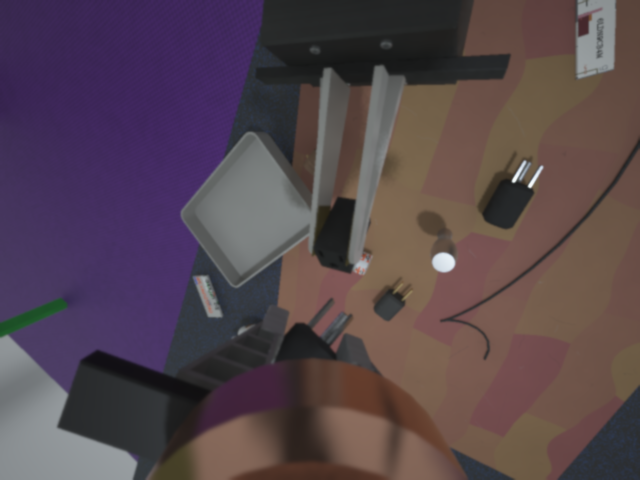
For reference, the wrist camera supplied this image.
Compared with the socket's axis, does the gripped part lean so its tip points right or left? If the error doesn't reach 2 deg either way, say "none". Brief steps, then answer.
Tip at (343, 310)
30 mm back along its center line: (304, 356)
If it were straight, that would be at (322, 368)
The difference has a component of 20.8 px left
At about 2.09 px/mm, that's 20.8 / 2.09 = 10.0 mm
Its tail end leans asin(10.0 / 30) = 19° that way, so its tip points right
Answer: right

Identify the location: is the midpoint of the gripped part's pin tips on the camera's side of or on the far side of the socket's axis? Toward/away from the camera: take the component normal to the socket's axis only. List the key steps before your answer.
Tip at (343, 310), socket at (332, 260)
Gap along the axis ≈ 25.2 mm
Pushed straight in, it lands at (359, 269)
Its miss has a component of 2.7 px towards the camera
Scale that way ≈ 0.71 px/mm
Offset = 2.7 / 0.71 = 3.8 mm
Answer: camera's side

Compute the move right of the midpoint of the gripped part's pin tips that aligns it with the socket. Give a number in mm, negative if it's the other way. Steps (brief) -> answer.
Tip at (343, 310), socket at (332, 260)
Gap along the axis ≈ 25.2 mm
Pushed straight in, it lands at (359, 269)
Its miss has a component of 28.4 px right
Scale that way ≈ 1.76 px/mm
Offset = 28.4 / 1.76 = 16.1 mm
Answer: -16.1

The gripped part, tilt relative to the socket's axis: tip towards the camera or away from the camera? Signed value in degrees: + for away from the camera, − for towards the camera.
-7

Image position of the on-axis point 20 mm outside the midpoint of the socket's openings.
(319, 291)

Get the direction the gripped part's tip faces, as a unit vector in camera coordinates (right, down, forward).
[0.67, -0.69, 0.27]

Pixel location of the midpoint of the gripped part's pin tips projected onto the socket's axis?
(315, 300)
